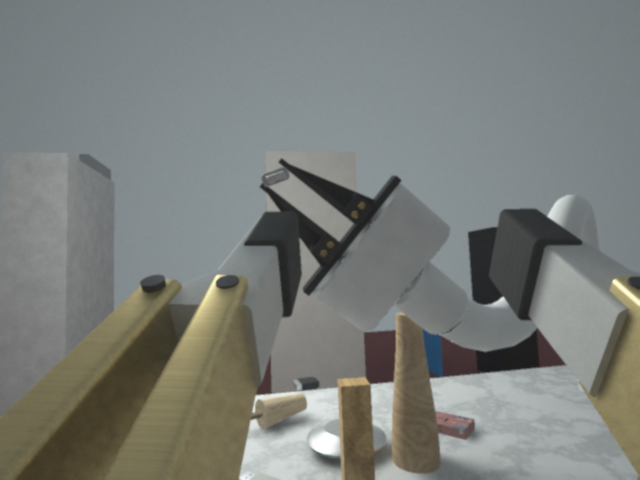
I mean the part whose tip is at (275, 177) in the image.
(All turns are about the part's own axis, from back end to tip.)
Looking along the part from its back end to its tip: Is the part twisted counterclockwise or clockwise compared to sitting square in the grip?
Counterclockwise

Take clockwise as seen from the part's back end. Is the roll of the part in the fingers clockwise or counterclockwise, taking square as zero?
Counterclockwise

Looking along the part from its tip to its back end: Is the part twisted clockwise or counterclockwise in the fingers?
Clockwise
